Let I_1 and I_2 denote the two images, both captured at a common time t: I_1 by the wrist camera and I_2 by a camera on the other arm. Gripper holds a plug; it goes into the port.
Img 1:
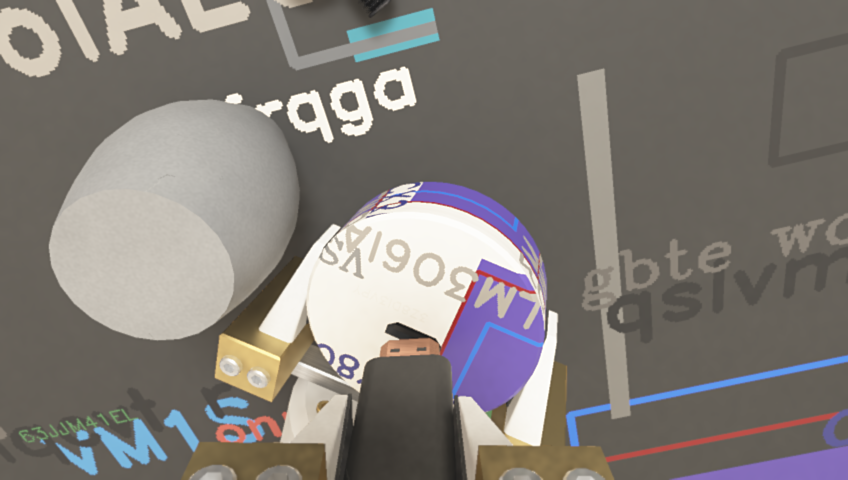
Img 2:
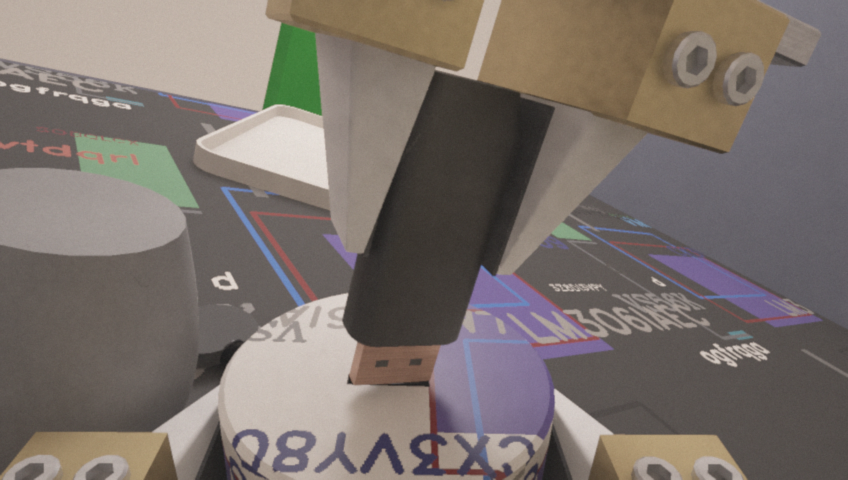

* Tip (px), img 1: [410, 346]
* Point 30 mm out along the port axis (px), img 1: [375, 427]
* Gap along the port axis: 1.6 mm
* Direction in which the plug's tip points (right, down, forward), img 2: [-0.25, 0.91, 0.33]
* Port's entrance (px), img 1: [413, 337]
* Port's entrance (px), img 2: [388, 377]
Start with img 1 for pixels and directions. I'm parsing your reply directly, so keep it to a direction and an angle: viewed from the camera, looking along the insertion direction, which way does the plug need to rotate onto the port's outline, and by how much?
clockwise 23.4°
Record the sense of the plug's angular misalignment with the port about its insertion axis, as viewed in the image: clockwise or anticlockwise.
anticlockwise
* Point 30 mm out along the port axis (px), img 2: [393, 216]
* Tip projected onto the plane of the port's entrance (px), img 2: [388, 383]
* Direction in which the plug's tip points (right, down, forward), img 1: [0.02, -0.45, 0.89]
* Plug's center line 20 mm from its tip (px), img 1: [405, 406]
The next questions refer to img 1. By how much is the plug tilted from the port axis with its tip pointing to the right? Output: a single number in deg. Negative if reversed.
-11.8
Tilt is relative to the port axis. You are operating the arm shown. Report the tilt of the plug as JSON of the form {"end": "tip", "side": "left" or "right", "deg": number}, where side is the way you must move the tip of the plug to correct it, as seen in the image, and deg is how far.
{"end": "tip", "side": "right", "deg": 11.8}
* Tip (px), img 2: [388, 375]
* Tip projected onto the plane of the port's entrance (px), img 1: [411, 342]
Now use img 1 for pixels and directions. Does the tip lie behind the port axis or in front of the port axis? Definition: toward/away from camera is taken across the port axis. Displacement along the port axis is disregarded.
Behind
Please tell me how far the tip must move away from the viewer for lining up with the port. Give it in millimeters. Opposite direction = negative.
-1.7
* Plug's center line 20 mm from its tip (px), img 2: [417, 271]
